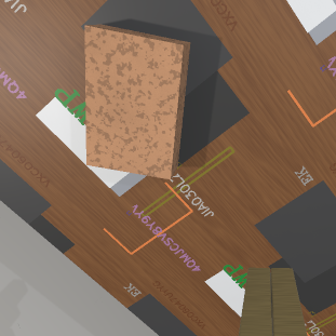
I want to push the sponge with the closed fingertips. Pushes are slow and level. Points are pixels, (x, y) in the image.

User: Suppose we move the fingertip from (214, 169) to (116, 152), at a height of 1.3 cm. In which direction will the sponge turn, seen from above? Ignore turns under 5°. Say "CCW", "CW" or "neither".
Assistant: CW
